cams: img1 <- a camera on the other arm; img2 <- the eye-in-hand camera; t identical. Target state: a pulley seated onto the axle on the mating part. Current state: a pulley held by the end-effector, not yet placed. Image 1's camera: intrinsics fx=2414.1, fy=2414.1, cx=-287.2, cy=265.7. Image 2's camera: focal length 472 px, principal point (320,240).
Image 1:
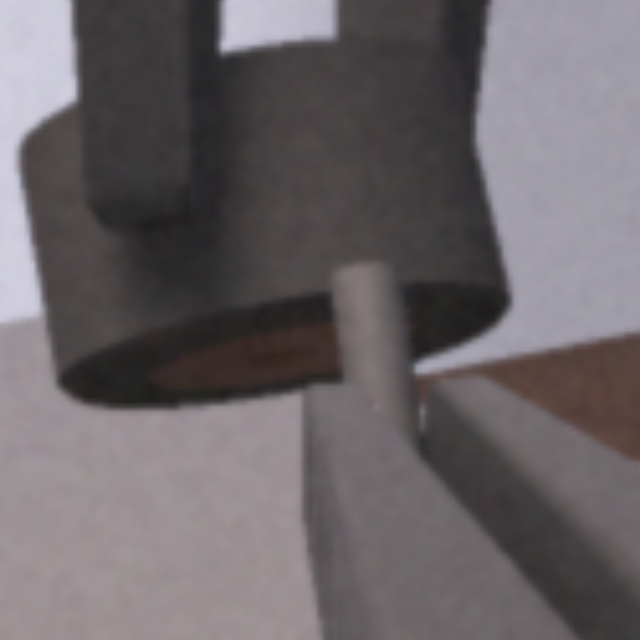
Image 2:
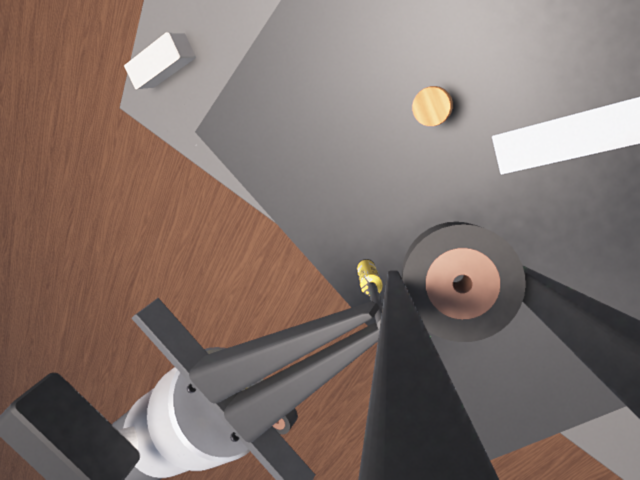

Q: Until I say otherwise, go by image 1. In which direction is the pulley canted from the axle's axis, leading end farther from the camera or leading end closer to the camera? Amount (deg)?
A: farther, 6°
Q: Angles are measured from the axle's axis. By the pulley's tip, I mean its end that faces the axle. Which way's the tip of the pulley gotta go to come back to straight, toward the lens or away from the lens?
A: Toward
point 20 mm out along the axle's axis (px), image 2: (389,344)
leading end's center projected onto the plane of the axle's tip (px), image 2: (452,271)
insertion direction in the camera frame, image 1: [0.04, 0.94, -0.34]
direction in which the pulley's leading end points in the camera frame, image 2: [0.17, -0.09, 0.98]
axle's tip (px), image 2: (383,325)
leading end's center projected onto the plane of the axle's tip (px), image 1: (288,402)
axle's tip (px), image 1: (365,273)
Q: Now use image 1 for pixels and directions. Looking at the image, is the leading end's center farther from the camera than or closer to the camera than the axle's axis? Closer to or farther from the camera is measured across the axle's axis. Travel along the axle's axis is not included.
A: farther
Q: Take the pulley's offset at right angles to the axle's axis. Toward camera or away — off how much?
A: 28.6 mm away from the camera.
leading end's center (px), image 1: (282,357)
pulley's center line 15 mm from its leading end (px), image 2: (460,281)
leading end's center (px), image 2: (454,273)
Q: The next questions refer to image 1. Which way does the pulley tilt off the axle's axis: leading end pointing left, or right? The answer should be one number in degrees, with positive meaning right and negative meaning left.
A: 4
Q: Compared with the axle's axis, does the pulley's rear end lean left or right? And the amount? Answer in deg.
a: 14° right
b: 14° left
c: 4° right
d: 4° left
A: d
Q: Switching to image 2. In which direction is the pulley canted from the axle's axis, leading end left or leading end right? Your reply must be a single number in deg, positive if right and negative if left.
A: 7
